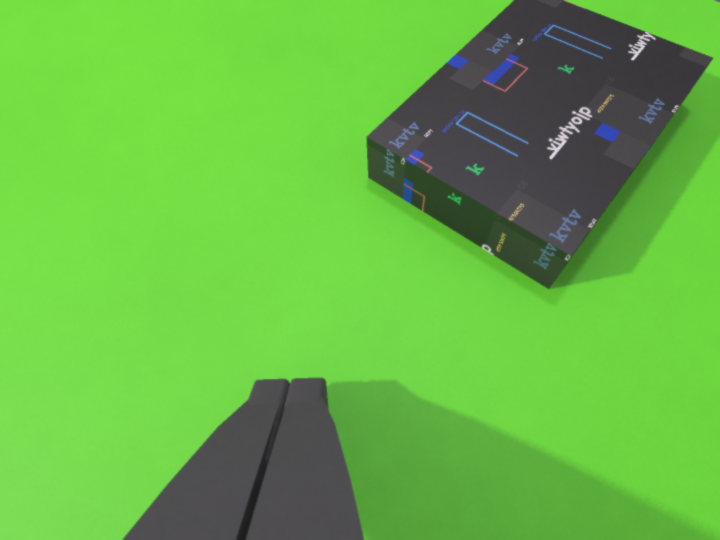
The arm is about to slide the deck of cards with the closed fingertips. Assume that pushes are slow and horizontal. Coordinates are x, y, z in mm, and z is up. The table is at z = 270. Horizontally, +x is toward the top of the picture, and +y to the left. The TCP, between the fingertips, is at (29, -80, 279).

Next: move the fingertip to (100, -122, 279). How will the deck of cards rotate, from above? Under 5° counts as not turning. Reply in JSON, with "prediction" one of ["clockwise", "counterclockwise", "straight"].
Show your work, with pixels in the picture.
The push goes from (292, 398) to (448, 159).
In the picture, it goes mostly up.
The center of mass is at (537, 119).
The push's line passes left of the center of mass.
Pushing up, left of the center of mass, turns it clockwise.
Answer: {"prediction": "clockwise"}
